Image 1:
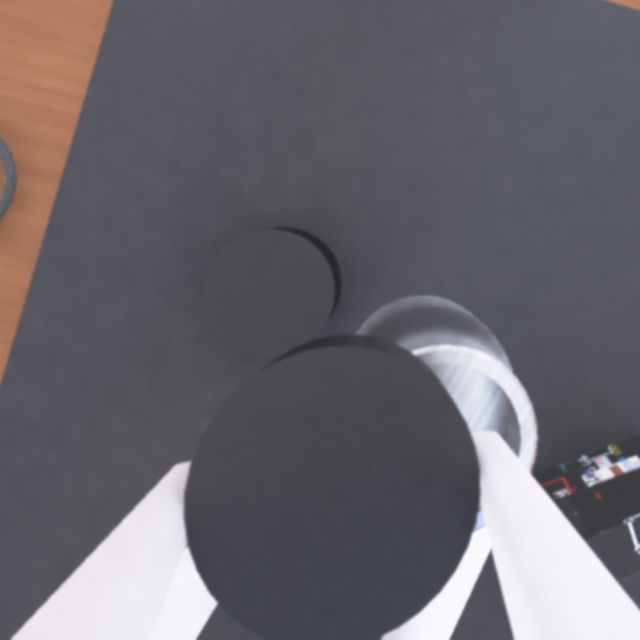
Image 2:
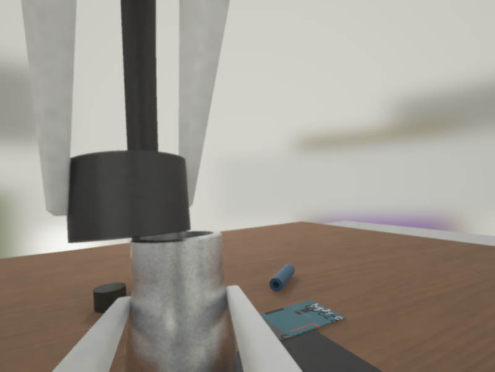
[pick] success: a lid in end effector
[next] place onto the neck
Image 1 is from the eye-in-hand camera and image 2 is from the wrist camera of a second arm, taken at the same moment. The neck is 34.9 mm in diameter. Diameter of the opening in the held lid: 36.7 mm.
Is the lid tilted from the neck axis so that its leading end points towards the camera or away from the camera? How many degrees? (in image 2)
4° towards
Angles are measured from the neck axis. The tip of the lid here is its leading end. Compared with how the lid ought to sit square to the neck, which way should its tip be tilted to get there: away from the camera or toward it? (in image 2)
Away from the camera
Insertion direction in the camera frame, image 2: [0.05, 1.00, -0.05]
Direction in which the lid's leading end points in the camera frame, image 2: [0.10, 0.99, -0.10]
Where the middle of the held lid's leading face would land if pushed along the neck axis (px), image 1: (346, 449)
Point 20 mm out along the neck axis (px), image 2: (175, 184)
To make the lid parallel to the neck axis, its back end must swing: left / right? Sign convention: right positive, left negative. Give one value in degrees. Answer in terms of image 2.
+2
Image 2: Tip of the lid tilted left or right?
Right
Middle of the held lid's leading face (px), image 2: (133, 236)
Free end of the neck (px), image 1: (443, 442)
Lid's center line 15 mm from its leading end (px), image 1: (341, 473)
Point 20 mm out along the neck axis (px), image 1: (455, 479)
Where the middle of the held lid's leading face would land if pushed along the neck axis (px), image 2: (133, 240)
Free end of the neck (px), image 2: (177, 234)
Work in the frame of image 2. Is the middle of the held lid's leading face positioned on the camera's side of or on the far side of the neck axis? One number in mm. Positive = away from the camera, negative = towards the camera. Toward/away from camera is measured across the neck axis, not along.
-7
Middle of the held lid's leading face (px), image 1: (345, 451)
